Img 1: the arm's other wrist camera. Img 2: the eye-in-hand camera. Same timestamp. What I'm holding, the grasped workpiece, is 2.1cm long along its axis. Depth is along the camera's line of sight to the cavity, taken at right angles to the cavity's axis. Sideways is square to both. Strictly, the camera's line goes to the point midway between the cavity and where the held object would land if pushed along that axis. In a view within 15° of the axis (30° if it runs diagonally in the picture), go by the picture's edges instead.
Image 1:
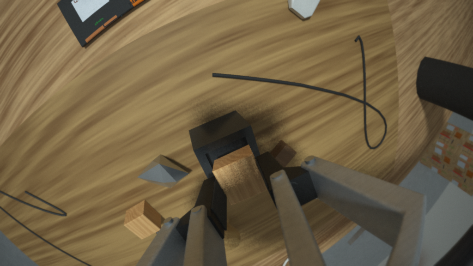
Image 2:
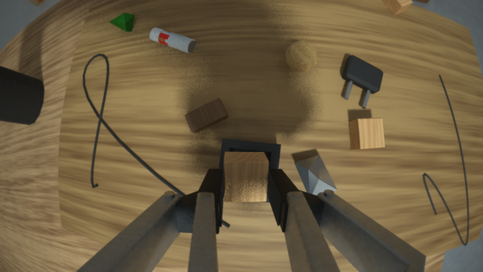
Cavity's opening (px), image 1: [232, 162]
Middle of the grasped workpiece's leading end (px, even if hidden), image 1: [239, 168]
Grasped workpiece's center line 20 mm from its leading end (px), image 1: [241, 180]
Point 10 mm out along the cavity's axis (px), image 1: [236, 169]
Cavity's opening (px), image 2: [248, 170]
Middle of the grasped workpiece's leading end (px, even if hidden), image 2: [243, 170]
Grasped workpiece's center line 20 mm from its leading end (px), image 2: [245, 182]
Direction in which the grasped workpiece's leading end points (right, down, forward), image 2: [-0.04, -0.20, 0.98]
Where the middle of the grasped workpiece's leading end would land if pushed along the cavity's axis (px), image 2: [245, 169]
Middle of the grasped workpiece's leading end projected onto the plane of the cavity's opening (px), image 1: [235, 161]
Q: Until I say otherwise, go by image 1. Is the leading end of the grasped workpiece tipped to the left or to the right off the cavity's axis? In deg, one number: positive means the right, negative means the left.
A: +8
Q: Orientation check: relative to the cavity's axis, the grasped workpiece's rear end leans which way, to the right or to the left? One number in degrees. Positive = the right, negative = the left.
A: -8
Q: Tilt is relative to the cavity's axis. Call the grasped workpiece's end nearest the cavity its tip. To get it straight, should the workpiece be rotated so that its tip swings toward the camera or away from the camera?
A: Toward the camera
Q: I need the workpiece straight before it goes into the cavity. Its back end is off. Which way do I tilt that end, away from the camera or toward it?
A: Away from the camera.
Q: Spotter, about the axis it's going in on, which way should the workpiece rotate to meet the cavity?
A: Clockwise
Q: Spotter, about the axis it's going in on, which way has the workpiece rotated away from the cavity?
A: Counterclockwise
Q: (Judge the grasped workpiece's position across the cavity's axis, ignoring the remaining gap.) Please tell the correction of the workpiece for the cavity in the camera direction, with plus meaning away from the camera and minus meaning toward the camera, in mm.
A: -1.2 mm
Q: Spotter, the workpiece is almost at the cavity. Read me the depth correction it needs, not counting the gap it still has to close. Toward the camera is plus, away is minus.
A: +1.2 mm
